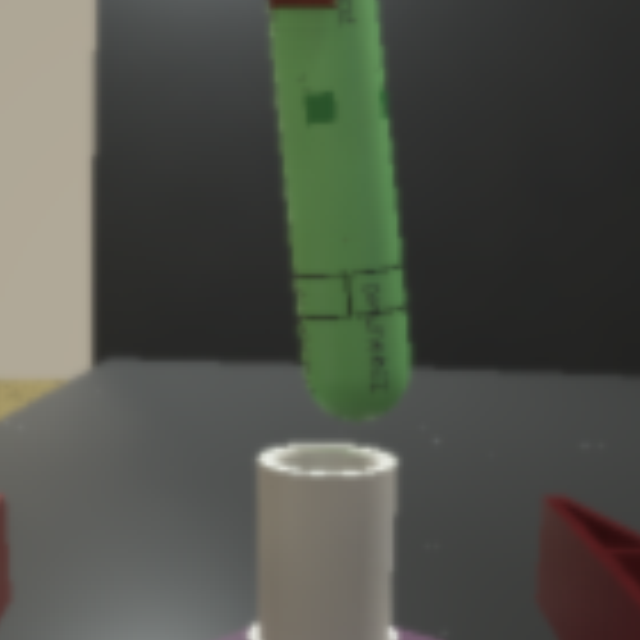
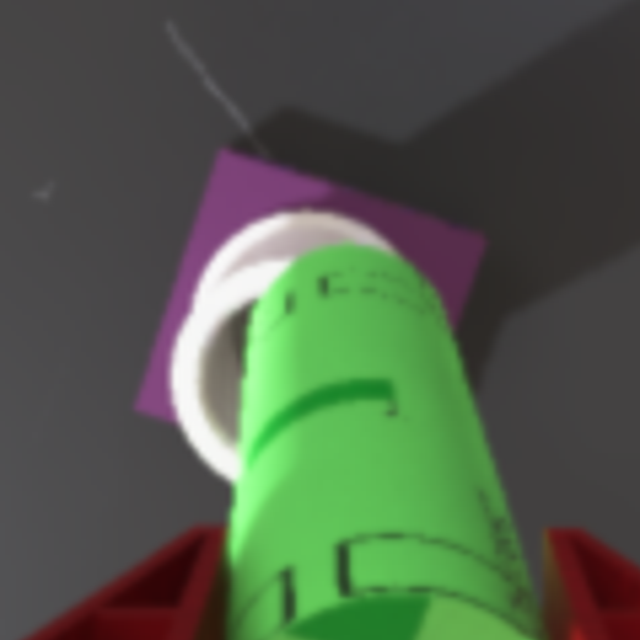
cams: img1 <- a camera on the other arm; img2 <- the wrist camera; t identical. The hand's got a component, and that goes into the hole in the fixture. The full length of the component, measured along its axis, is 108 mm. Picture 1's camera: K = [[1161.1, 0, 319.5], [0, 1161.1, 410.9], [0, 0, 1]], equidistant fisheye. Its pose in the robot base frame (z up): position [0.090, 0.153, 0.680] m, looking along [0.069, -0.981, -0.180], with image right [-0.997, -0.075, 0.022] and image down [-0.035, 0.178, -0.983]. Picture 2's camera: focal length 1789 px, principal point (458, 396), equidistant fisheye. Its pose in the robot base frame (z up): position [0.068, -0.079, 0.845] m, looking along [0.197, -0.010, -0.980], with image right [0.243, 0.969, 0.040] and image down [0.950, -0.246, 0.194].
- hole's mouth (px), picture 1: (327, 459)
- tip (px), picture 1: (361, 419)
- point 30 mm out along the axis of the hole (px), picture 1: (331, 326)
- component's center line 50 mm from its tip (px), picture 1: (339, 185)
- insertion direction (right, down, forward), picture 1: [-0.02, 0.98, 0.18]
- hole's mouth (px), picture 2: (293, 379)
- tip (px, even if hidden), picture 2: (346, 317)
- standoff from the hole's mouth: 11 mm
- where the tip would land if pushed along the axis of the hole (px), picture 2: (348, 304)
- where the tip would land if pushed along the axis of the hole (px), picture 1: (360, 469)
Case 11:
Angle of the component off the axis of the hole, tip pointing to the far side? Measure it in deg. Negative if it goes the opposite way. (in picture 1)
+1
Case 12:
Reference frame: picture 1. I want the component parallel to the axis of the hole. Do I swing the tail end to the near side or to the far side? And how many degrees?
far side, 1°
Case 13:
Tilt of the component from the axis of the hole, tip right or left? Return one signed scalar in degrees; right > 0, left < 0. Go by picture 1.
+7
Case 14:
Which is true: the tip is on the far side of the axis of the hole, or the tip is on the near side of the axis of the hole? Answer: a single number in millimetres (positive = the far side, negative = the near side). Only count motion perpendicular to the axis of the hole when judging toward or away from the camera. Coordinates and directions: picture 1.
-10
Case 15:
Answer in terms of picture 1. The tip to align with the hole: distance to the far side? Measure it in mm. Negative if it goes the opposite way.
+10
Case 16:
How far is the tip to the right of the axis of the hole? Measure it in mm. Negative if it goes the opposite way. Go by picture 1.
+7
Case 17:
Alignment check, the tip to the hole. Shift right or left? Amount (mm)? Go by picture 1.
left, 7 mm
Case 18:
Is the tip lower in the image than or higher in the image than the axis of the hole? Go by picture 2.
higher
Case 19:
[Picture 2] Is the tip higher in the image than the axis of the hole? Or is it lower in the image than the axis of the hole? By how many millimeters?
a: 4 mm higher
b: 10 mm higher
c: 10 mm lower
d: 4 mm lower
b
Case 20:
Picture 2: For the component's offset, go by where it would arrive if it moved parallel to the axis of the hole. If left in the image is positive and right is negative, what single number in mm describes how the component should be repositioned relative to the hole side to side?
+7 mm
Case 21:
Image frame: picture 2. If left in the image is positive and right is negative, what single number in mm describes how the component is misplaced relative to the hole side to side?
-7 mm
